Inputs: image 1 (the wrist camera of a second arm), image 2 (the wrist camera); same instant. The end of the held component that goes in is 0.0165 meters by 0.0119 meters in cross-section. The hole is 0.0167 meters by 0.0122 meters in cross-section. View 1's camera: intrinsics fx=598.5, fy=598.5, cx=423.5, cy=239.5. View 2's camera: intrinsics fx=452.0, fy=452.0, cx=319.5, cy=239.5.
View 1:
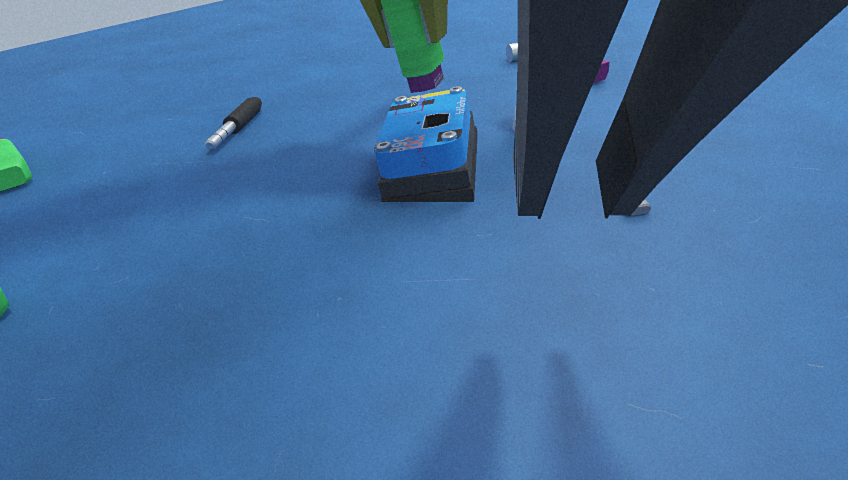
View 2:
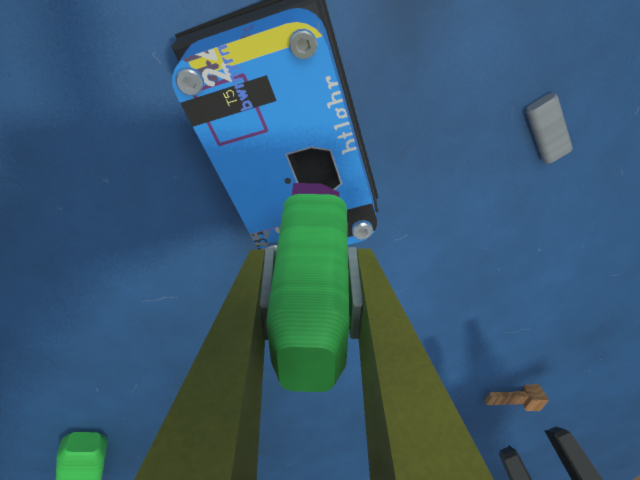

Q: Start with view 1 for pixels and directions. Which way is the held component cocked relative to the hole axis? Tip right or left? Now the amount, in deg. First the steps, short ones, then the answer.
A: Tip at (428, 84)
30 mm back along its center line: (411, 21)
If it were straight, that would be at (415, 20)
The difference has a component of 3.6 px left
At about 2.23 px/mm, that's 3.6 / 2.23 = 1.6 mm
Its rear end leans asin(1.6 / 30) = 3° that way, so its tip points right
Final answer: 3 degrees right

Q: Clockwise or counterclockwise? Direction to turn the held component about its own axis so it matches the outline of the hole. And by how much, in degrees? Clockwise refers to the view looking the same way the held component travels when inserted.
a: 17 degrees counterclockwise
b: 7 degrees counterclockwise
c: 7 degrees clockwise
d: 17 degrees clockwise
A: a
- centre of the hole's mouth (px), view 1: (436, 120)
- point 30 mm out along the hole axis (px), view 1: (423, 59)
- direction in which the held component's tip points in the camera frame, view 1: [0.26, 0.82, 0.52]
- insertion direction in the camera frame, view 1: [0.21, 0.83, 0.52]
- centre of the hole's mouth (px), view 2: (315, 172)
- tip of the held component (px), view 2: (316, 208)
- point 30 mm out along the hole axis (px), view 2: (316, 237)
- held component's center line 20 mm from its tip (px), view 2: (313, 260)
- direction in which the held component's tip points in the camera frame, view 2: [0.03, -0.67, 0.75]
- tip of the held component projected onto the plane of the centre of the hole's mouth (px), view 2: (315, 172)
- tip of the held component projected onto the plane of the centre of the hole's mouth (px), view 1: (436, 120)
